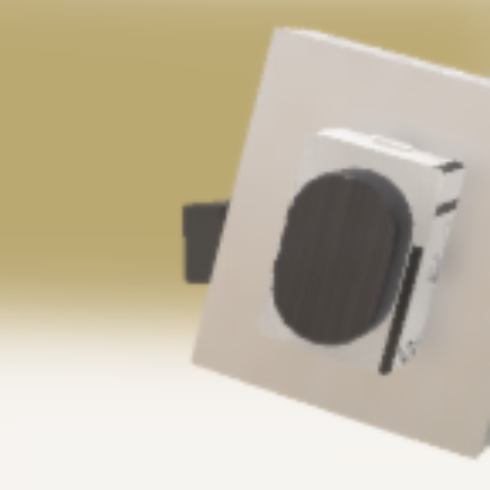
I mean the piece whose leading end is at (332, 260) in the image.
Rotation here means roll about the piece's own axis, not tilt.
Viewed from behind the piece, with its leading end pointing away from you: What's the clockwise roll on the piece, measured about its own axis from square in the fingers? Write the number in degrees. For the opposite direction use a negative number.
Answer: -17.6
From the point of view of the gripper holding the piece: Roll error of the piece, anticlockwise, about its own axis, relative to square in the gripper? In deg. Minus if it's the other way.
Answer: +17.6
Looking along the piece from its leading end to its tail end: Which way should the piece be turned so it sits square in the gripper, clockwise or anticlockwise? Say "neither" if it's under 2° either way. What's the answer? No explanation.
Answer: Anticlockwise
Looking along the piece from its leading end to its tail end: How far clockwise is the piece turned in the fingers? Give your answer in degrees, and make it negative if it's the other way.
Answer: +17.6
